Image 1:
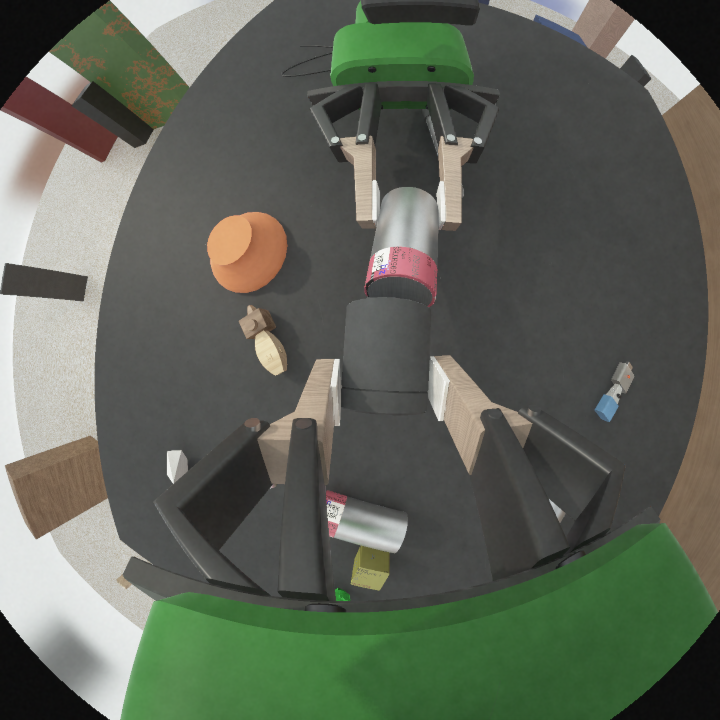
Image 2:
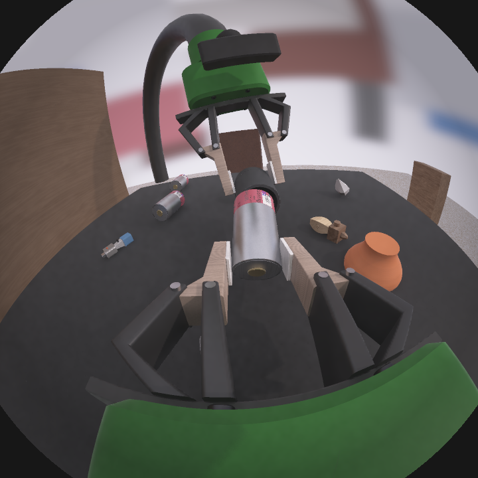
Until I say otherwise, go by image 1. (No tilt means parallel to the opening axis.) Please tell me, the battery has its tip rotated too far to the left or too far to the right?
Too far to the left.
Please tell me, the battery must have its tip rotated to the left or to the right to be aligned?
To the right.
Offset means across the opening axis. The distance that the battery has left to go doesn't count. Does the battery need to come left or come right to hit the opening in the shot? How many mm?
Left, 4.9 mm
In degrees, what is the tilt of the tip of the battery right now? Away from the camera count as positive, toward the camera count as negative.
-14°
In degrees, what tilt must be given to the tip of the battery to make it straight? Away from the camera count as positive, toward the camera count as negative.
+14°
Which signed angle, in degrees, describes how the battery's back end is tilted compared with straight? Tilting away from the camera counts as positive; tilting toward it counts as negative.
+14°
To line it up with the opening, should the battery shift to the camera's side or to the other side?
the other side
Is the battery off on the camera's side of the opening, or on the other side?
the camera's side
